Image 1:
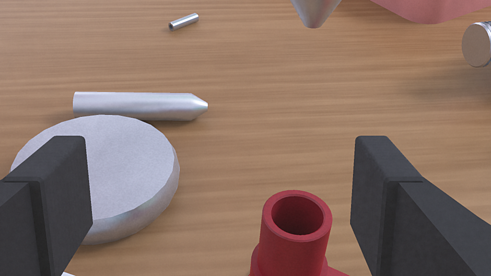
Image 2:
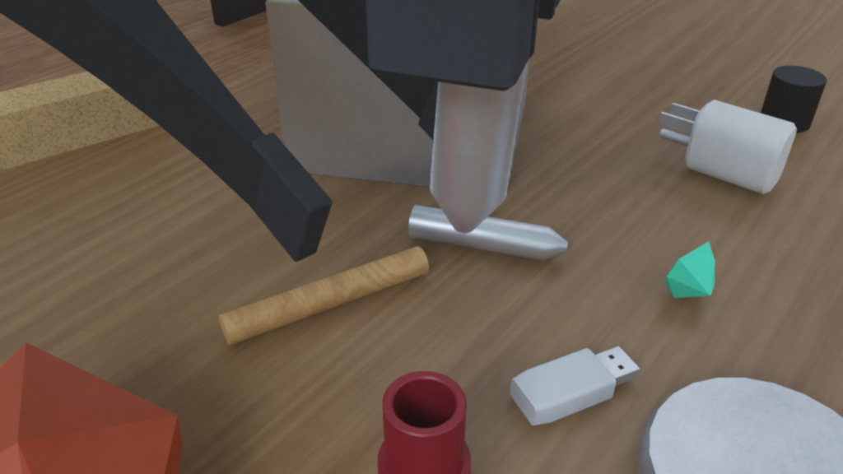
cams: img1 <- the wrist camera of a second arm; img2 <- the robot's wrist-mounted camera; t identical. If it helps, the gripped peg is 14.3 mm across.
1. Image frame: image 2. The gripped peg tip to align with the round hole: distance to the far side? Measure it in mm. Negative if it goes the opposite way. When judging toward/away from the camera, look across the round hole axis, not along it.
4.4

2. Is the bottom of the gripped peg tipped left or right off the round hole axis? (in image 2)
left

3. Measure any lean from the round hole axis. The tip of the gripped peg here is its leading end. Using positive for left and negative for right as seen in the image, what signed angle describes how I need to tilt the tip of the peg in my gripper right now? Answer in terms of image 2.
-4°
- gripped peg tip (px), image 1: (312, 24)
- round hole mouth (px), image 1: (297, 213)
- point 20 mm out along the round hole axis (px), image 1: (305, 162)
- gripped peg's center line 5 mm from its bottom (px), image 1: (314, 4)
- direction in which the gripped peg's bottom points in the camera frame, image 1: [0.00, 0.80, 0.60]
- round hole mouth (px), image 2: (424, 401)
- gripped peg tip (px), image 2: (463, 226)
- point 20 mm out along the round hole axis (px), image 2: (424, 342)
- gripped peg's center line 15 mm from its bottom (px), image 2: (471, 159)
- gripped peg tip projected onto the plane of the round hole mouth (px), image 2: (455, 416)
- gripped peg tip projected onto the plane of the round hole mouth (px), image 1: (288, 192)

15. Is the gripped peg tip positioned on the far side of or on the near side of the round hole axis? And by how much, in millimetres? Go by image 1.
8.0 mm to the far side

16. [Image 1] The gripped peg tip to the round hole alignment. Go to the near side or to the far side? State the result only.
near side
